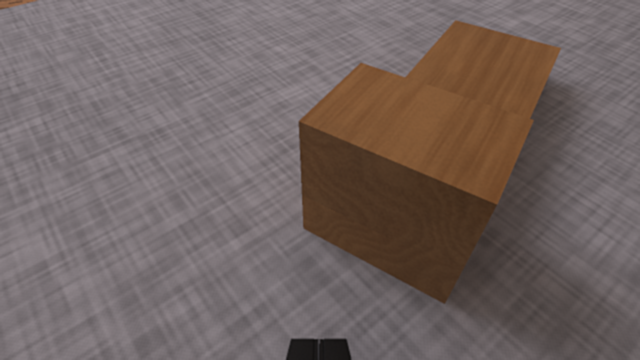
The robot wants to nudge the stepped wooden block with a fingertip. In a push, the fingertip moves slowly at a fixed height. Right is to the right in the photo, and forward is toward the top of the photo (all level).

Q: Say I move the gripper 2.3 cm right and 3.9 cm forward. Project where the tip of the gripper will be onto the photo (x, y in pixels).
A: (391, 229)

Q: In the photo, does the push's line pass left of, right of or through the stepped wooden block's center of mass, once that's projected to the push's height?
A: Through it

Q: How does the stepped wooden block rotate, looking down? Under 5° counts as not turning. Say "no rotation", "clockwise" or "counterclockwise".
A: no rotation
